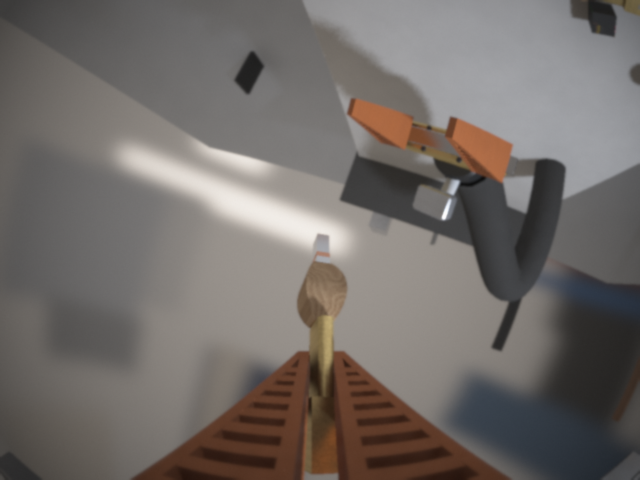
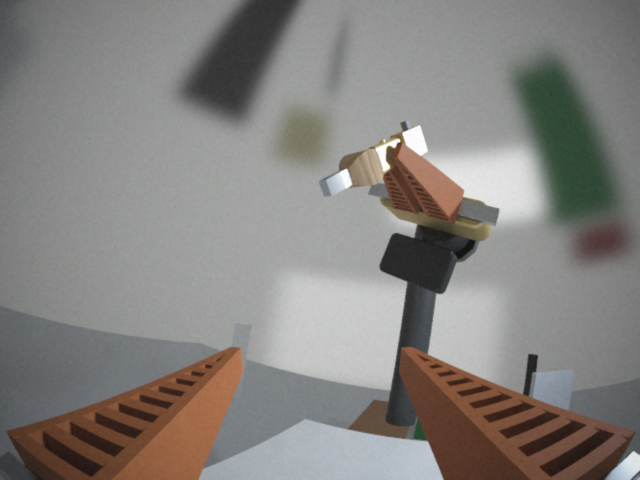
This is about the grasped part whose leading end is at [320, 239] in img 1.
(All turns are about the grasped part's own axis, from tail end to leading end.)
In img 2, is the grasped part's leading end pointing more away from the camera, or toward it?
toward
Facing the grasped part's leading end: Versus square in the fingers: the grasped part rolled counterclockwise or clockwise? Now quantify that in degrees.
counterclockwise, 15°
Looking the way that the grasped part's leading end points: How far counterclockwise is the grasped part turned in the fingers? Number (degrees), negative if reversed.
-15
